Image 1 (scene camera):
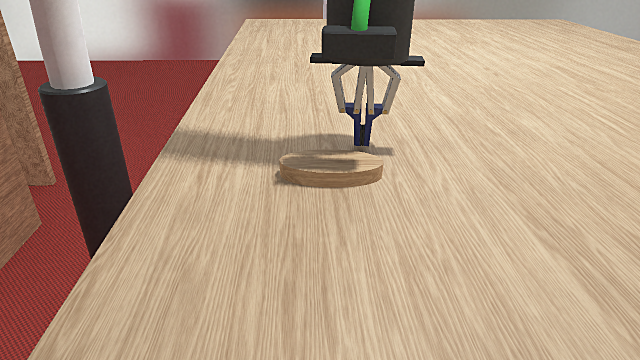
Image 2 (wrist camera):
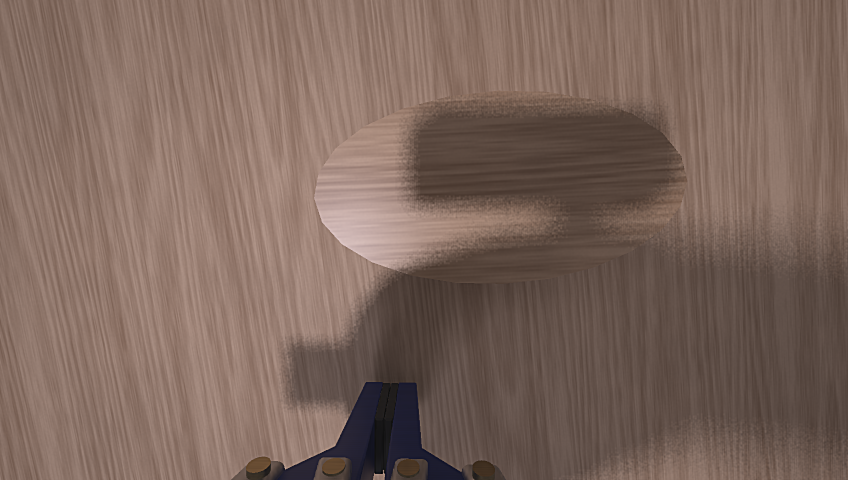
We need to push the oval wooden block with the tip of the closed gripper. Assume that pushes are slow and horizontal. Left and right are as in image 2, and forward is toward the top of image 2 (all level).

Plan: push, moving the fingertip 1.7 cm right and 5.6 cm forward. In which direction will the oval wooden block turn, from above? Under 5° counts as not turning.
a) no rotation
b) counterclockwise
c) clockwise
c
